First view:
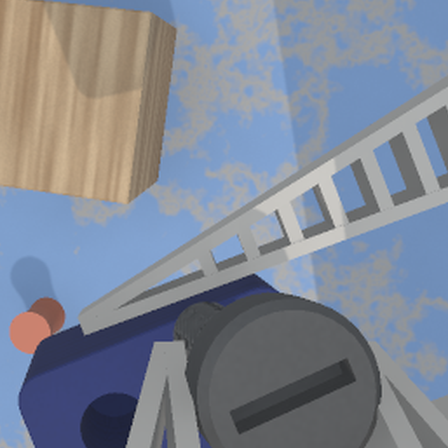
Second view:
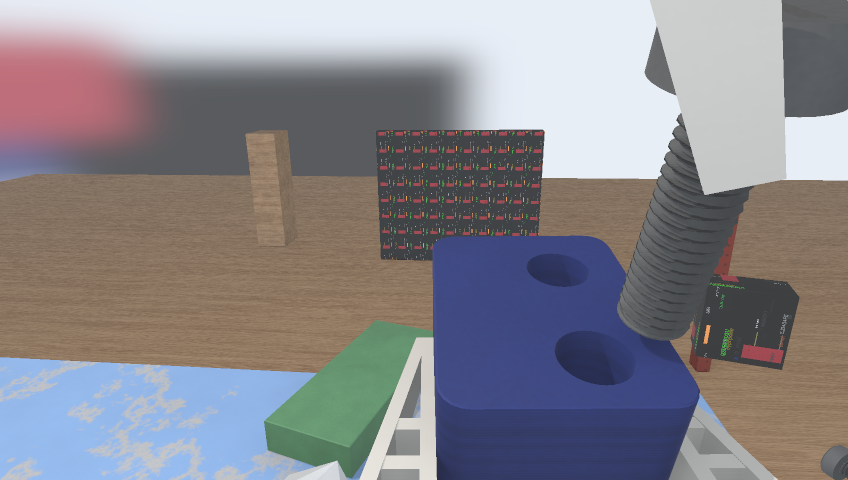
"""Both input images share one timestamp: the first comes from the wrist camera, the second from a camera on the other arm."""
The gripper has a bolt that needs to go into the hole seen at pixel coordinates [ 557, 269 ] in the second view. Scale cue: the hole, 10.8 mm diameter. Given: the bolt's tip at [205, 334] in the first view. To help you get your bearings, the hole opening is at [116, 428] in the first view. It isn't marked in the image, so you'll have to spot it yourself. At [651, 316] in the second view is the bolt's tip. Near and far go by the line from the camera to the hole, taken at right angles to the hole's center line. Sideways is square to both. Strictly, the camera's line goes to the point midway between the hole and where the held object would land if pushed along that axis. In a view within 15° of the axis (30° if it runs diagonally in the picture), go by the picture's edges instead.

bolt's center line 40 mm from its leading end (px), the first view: [289, 393]
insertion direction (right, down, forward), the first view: [-0.01, -0.04, 1.00]
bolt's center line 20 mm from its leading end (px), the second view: [697, 197]
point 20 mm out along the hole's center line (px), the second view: [573, 163]
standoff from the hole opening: 3.2 mm
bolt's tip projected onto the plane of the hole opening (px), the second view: [646, 334]
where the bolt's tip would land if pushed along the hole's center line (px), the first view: [202, 330]

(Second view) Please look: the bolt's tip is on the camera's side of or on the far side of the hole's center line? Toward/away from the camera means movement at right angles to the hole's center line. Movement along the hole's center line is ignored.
camera's side

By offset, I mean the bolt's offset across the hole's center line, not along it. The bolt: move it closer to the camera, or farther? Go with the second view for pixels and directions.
Farther

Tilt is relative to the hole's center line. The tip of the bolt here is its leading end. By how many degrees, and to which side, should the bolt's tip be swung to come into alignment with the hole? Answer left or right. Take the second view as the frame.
3 degrees, right

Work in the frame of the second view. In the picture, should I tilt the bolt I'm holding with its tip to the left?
No

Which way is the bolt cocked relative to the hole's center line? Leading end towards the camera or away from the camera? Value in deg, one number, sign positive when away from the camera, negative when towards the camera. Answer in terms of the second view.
+5

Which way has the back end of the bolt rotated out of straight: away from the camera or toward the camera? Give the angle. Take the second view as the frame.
Toward the camera, 5°

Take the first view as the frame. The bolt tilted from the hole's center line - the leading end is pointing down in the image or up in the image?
down

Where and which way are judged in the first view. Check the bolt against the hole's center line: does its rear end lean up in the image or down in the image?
up
